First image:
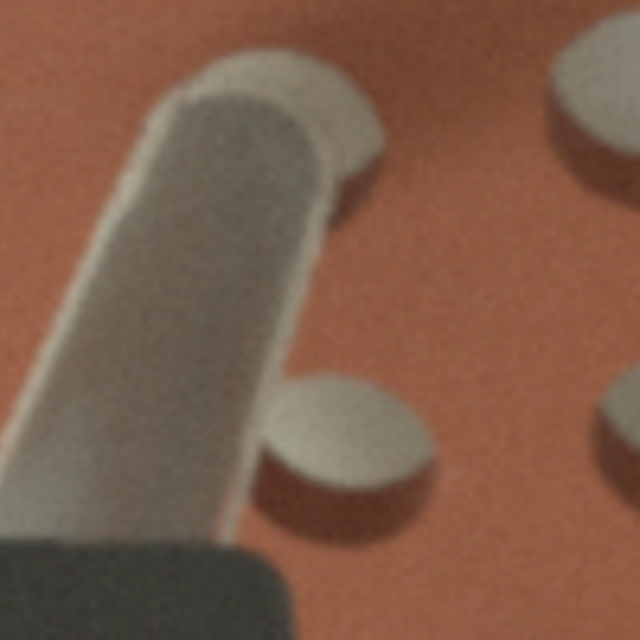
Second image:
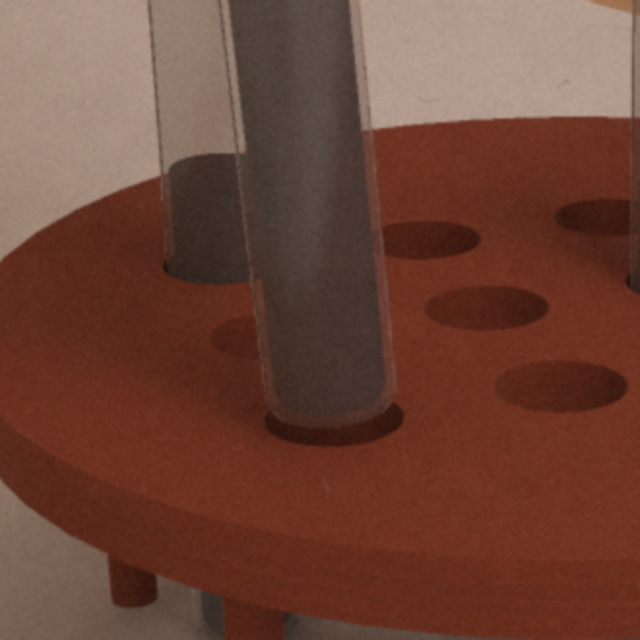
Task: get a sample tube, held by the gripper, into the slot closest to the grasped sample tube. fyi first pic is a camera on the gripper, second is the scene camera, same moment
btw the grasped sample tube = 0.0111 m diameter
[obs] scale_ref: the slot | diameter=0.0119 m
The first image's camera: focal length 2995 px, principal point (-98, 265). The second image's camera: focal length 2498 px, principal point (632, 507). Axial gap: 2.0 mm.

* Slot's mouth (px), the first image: (275, 148)
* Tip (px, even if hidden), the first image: (240, 159)
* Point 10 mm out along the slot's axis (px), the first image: (247, 234)
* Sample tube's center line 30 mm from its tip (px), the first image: (141, 423)
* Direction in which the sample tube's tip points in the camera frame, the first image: [0.25, -0.44, 0.87]
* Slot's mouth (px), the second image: (334, 418)
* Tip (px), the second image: (332, 404)
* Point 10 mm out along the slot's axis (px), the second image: (329, 308)
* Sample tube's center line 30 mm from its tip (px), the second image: (295, 57)
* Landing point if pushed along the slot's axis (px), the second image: (333, 426)
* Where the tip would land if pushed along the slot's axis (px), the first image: (245, 142)
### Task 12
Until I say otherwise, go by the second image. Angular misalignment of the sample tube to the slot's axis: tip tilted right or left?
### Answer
Right
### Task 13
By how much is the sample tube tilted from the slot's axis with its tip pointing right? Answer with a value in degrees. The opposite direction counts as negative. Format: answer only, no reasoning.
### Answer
+3.1
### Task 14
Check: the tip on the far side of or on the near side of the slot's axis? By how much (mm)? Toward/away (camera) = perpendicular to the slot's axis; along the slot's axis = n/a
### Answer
Near side, 2 mm
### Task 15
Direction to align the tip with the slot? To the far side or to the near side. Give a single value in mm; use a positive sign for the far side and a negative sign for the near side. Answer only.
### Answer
+2
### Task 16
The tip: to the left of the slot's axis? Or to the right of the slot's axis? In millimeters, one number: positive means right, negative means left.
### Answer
0
